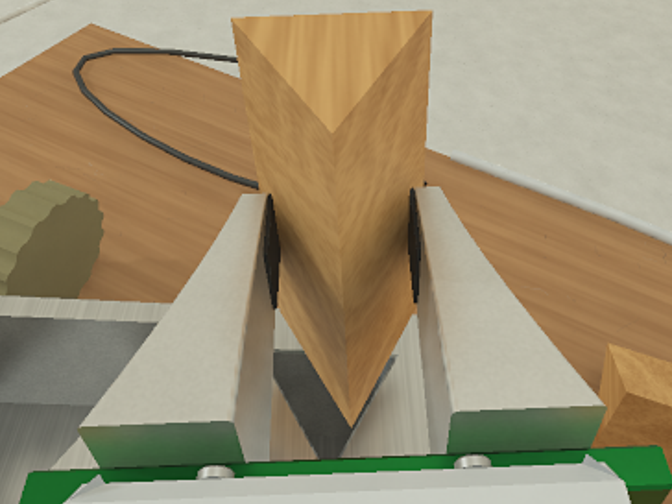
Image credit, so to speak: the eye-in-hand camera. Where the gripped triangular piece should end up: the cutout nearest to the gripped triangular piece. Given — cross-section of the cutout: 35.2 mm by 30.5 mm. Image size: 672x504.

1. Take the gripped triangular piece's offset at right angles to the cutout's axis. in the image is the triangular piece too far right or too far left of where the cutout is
too far right

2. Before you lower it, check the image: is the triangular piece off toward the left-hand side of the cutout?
No

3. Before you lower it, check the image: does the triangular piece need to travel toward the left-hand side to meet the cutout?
Yes

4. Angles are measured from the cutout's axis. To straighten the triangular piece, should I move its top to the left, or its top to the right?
Top to the right

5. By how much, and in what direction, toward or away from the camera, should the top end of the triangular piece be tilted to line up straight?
5° away from the camera

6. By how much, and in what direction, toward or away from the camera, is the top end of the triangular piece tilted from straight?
5° toward the camera

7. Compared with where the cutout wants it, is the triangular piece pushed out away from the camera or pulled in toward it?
Pushed out

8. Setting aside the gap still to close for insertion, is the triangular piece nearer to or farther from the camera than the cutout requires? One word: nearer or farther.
farther
